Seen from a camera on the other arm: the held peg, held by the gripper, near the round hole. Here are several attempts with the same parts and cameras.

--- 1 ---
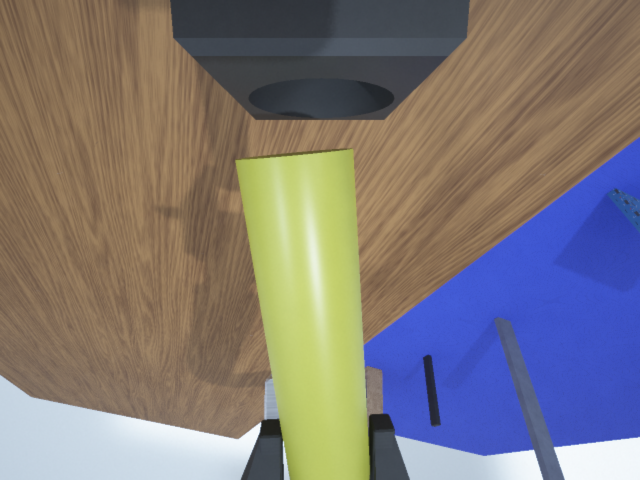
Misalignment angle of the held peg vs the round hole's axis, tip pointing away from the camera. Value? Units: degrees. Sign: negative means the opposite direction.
-7

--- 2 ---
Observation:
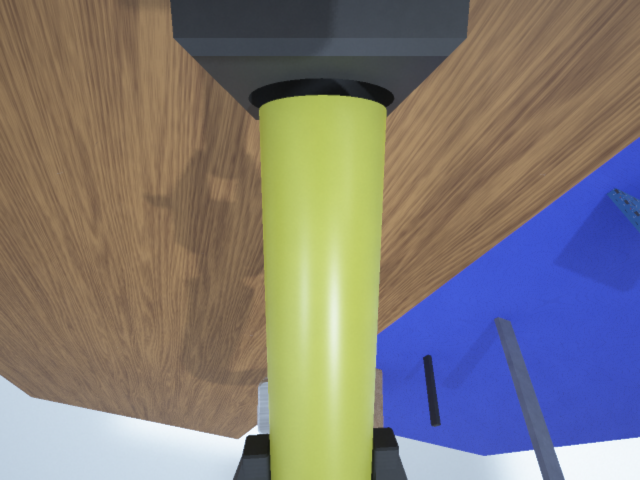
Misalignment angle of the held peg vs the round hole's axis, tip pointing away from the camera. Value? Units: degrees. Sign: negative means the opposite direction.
0

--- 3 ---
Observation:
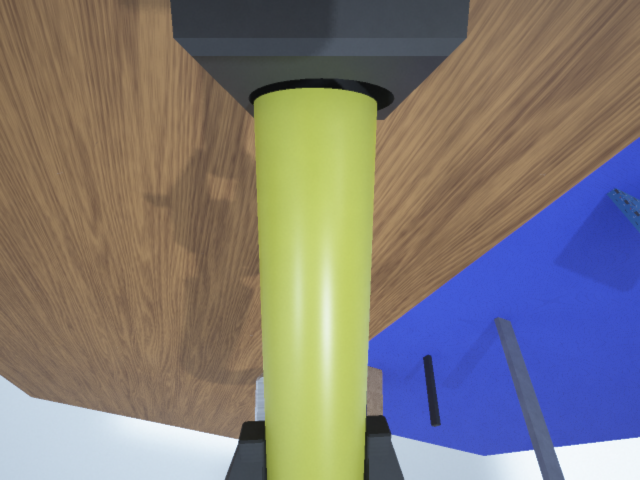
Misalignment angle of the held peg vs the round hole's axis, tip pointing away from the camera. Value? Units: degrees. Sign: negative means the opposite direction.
0

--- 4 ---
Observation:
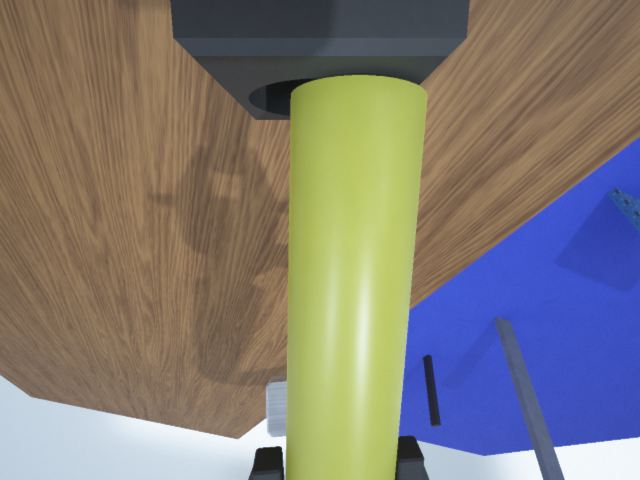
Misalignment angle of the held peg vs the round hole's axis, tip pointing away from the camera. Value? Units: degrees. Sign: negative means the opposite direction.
+1
